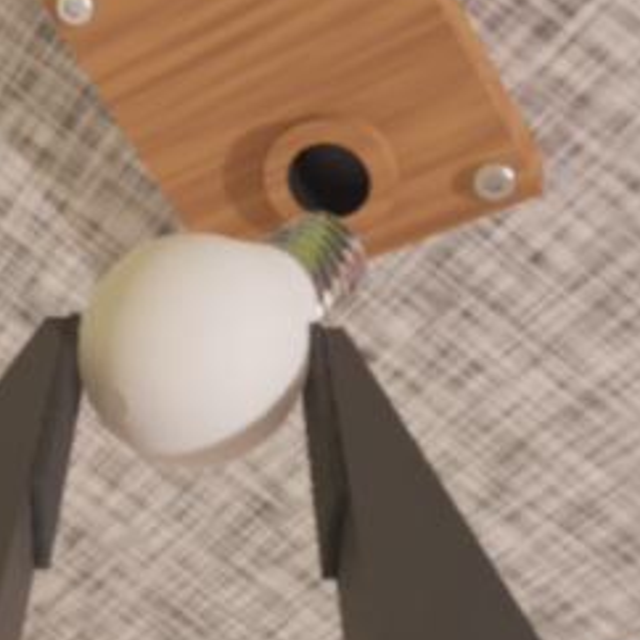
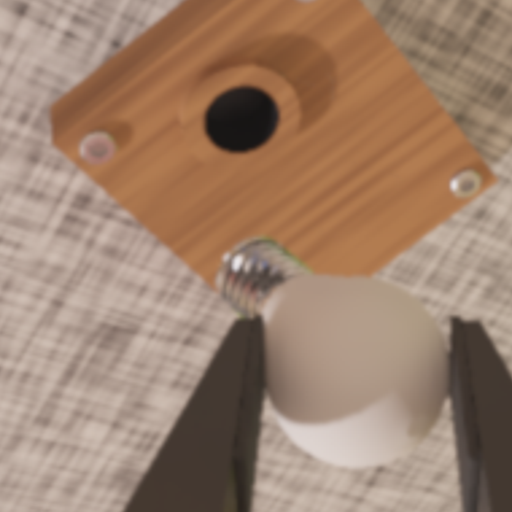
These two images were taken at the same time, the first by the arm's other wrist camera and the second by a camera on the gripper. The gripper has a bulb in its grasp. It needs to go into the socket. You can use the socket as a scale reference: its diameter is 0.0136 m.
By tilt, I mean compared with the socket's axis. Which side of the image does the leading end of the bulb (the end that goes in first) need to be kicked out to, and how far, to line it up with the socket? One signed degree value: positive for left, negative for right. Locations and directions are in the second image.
-21°
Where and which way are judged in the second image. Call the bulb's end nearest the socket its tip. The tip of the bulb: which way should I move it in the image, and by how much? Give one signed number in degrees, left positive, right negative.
-21°
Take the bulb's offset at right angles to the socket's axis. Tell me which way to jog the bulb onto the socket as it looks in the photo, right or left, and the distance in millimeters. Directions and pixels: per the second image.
Right, 7 millimeters
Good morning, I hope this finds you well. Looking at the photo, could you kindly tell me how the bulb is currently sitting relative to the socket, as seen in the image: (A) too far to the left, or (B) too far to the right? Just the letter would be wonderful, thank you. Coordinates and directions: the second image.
A
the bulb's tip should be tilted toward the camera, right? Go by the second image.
no
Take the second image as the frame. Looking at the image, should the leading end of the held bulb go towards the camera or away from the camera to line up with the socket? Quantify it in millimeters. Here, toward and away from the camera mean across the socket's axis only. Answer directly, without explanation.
5 mm towards
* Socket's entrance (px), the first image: x=328, y=181
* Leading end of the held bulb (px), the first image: x=327, y=254
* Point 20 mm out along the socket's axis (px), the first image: x=302, y=242
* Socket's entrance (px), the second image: x=242, y=120
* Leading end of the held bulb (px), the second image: x=248, y=268
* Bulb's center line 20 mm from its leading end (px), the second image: x=328, y=342
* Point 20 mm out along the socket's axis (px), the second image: x=264, y=179
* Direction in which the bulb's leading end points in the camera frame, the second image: [-0.61, -0.39, 0.69]
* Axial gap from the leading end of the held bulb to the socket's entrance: 33 mm
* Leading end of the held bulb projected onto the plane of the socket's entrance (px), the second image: x=213, y=157
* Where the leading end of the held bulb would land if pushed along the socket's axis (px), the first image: x=367, y=148
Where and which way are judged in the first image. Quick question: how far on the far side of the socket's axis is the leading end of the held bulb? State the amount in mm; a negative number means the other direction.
-8
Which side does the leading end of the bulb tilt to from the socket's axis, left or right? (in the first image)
Right
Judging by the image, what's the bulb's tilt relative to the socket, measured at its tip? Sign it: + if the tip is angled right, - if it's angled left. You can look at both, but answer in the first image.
22°
